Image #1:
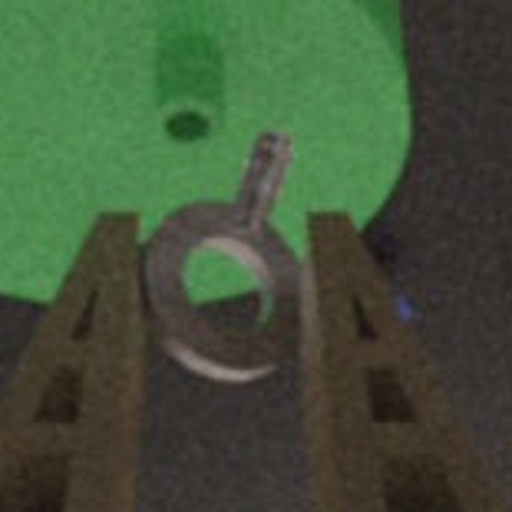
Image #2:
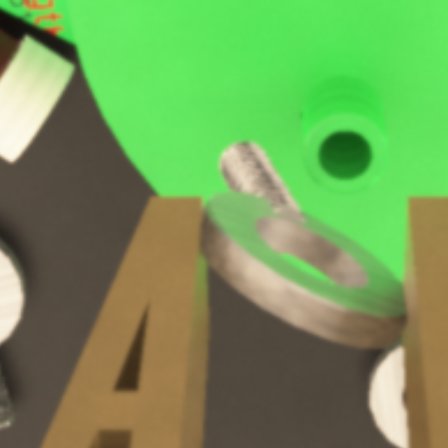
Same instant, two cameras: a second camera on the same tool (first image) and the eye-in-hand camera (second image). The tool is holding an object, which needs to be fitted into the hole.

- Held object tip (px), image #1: (274, 142)
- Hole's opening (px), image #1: (187, 126)
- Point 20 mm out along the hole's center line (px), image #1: (185, 263)
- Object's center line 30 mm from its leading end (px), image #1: (203, 345)
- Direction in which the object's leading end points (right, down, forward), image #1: [0.28, -0.80, 0.52]
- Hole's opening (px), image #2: (345, 155)
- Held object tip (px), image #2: (242, 162)
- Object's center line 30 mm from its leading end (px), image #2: (329, 309)
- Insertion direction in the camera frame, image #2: [0.00, -0.29, 0.96]
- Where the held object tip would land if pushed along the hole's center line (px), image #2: (243, 153)
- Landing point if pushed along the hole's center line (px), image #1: (274, 128)
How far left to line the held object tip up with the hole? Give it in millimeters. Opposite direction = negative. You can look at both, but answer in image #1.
10.5
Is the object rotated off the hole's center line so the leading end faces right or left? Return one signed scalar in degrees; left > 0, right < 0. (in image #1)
-16
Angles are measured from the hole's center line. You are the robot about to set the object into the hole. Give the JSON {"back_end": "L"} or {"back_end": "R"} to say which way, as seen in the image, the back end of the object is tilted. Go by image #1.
{"back_end": "L"}
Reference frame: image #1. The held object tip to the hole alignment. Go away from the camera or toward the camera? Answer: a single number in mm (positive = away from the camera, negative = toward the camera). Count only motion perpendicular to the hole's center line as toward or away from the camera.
-0.4
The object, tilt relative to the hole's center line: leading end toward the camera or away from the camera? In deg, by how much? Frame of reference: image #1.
Away, 2°
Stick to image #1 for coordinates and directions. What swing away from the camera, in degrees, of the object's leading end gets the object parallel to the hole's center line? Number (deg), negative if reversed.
-2
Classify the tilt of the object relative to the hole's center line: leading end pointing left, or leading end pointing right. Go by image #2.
Left
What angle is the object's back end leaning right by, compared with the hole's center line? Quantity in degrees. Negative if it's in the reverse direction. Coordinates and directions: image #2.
16
